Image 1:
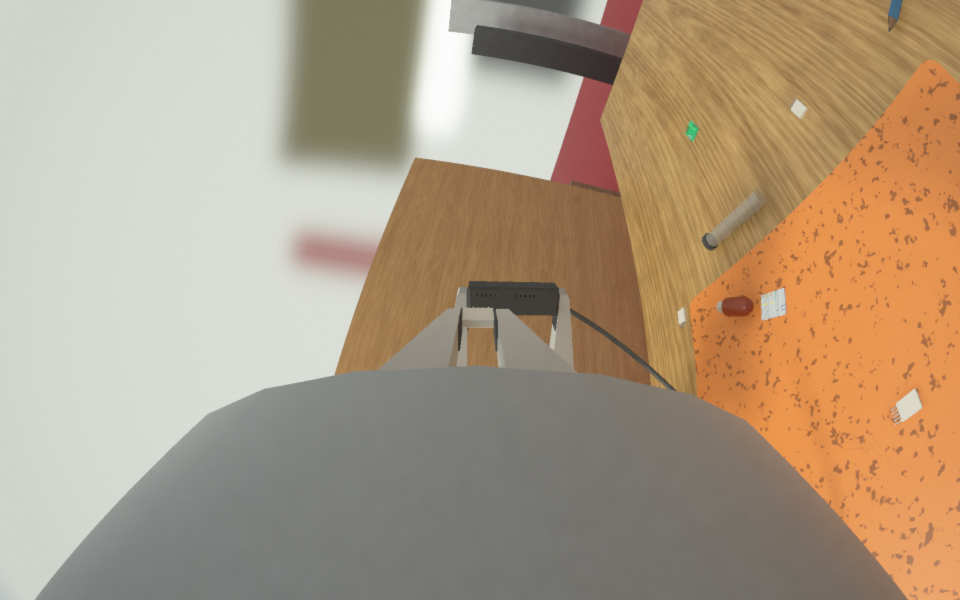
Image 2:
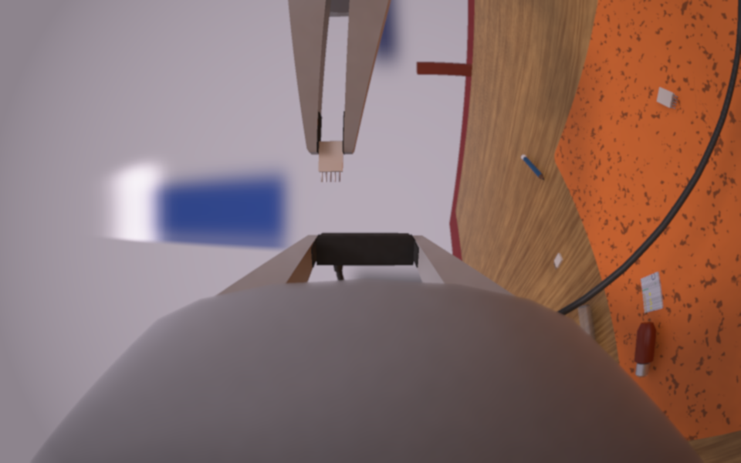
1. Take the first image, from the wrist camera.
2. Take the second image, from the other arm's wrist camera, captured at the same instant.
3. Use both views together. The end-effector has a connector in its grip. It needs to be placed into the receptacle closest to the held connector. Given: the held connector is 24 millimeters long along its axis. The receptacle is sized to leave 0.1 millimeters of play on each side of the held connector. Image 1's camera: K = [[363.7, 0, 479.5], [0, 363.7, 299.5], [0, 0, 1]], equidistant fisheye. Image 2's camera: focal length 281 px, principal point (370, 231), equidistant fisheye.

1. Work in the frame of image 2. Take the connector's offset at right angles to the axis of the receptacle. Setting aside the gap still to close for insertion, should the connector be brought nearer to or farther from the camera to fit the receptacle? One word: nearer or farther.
nearer

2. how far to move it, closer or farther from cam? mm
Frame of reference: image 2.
closer, 2 mm

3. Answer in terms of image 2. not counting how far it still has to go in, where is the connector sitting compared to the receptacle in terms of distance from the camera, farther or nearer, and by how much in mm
farther, 2 mm

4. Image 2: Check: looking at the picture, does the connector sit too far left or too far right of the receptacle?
Too far left

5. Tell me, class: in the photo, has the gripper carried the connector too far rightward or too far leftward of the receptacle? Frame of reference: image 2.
It has carried it too far leftward.
